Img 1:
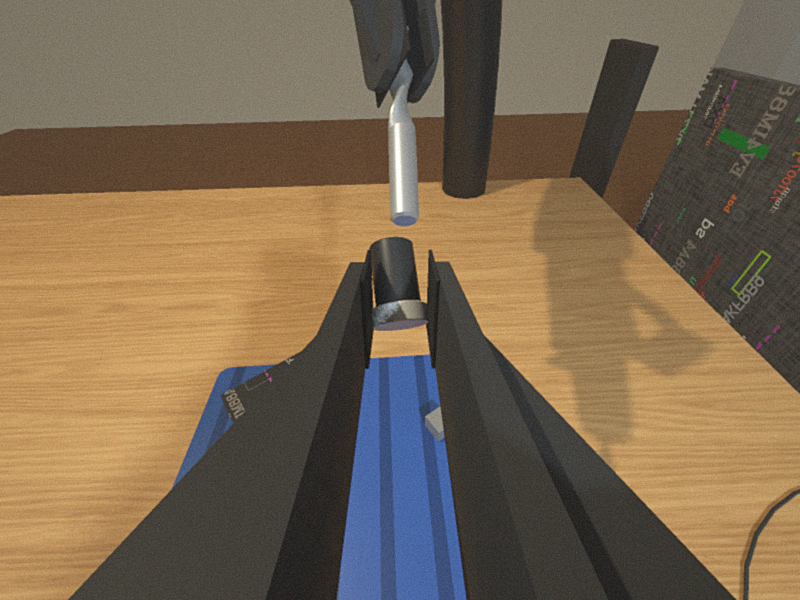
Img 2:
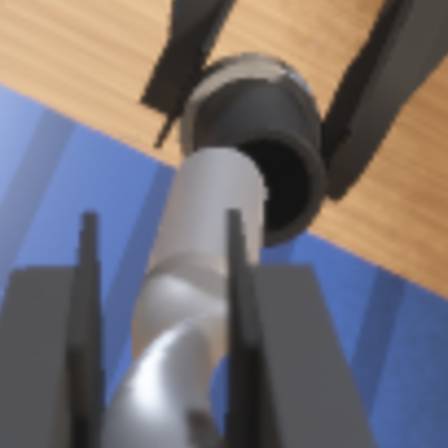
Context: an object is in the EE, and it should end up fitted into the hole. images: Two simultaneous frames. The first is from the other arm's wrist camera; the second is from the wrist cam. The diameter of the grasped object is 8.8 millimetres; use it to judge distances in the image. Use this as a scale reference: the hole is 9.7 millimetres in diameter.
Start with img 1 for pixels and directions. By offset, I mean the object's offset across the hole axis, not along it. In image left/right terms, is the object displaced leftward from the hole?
No

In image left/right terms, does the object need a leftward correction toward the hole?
Yes

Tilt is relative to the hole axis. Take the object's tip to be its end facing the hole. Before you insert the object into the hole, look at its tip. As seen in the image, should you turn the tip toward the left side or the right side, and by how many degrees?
The right side, 6 degrees

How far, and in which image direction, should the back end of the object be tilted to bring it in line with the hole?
6° to the left

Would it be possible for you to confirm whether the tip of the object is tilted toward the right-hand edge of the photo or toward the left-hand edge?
It is tilted toward the left-hand edge.
